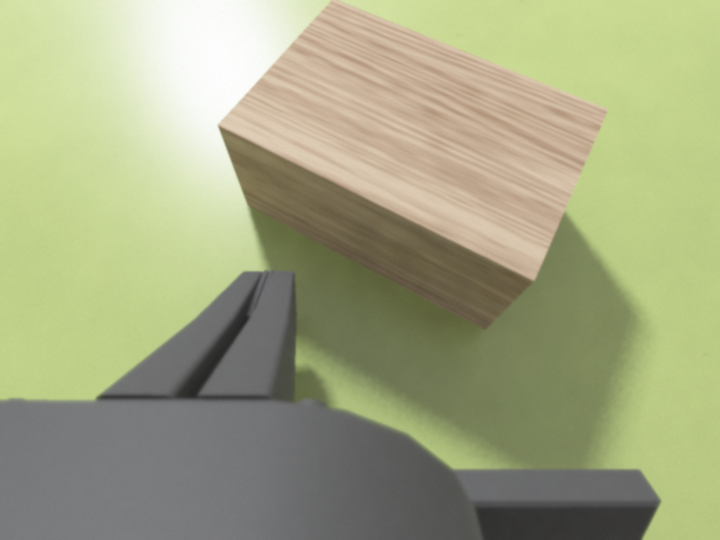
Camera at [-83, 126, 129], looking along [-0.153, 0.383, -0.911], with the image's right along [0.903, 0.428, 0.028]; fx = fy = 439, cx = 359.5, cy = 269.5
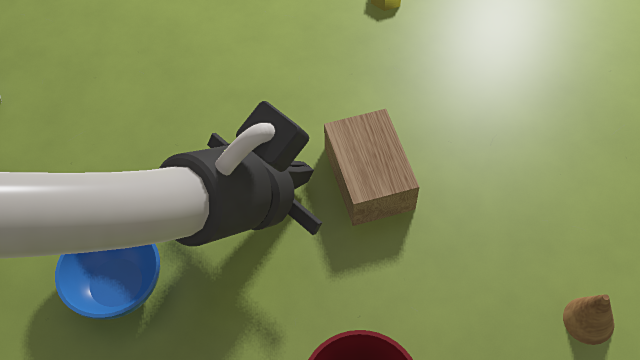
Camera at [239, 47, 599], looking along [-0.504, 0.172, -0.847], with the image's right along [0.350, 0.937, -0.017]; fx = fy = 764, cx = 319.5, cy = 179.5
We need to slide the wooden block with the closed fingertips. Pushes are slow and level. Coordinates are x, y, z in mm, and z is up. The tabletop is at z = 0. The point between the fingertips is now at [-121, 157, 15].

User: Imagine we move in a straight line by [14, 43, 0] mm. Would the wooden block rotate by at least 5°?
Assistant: No
